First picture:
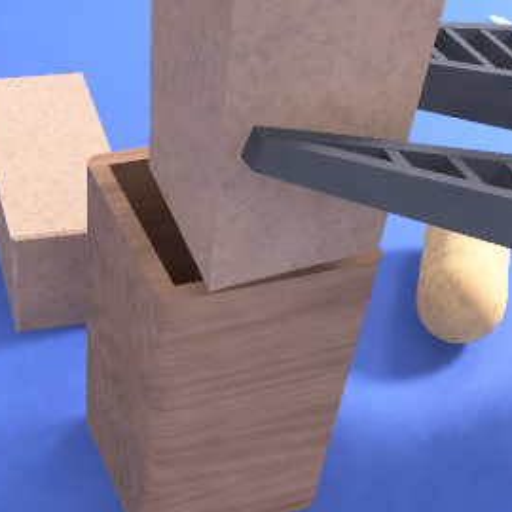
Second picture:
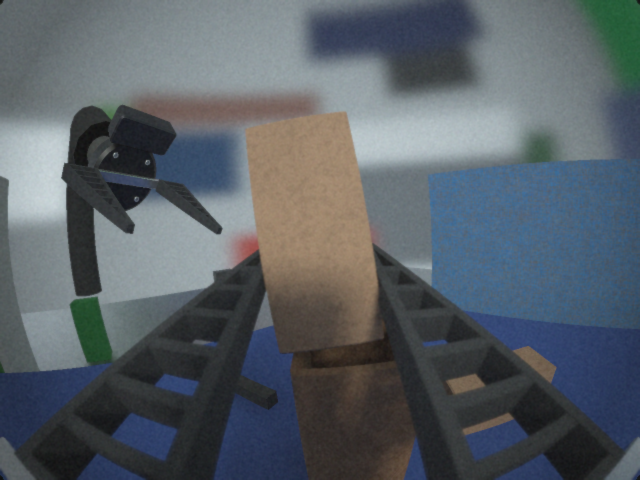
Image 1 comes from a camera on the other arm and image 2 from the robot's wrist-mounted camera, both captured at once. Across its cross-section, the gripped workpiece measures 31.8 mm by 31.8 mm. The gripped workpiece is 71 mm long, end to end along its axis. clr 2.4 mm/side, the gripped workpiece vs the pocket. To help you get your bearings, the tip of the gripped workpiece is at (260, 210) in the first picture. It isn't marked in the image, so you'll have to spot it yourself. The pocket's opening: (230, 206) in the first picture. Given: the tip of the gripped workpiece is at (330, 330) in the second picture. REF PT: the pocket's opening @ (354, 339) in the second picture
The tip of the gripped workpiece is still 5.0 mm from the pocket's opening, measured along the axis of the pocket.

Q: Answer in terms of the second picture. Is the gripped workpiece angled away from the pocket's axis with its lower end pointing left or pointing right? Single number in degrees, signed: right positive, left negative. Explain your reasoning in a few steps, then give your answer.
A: Lower end at (330, 330)
50 mm back along its center line: (308, 191)
If it were straight, that would be at (322, 188)
The difference has a component of 15.1 px left
At about 2.93 px/mm, that's 15.1 / 2.93 = 5.2 mm
Its top leans asin(5.2 / 50) = 6° that way, so its lower end points right
So: 6
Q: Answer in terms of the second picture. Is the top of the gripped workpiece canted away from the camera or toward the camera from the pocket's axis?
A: away
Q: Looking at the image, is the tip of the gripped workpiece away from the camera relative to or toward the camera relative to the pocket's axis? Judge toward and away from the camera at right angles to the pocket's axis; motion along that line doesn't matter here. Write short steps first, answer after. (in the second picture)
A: The second picture: lower end at (330, 330), pocket at (354, 339)
The first picture: lower end at (260, 210), pocket at (230, 206)
Let g be the gap along the axis, d the offset away from the second picture's camera, and s the offset to the right in the second picture
s ≈ -8.5 mm
In the second picture it looks 3.2 mm out along the axis: 0.89 g + 0.46 d + 0.02 s = 3.2
In the first picture it looks 5.5 mm across the axis (right is positive): -0.92 d - 0.39 s = 5.5
Solving: g = 5.0 mm, d = -2.4 mm
So: toward
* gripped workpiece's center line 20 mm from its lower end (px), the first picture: (272, 121)
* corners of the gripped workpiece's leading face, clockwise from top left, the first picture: (154, 172), (304, 139), (371, 250), (212, 289)
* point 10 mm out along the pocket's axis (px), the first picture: (236, 160)
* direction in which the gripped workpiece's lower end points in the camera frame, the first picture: [-0.04, 0.54, 0.84]
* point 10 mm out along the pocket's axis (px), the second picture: (353, 314)
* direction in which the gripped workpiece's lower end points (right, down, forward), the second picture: [0.16, 0.99, 0.00]
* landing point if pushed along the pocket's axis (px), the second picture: (331, 342)
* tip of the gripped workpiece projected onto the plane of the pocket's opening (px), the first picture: (257, 232)
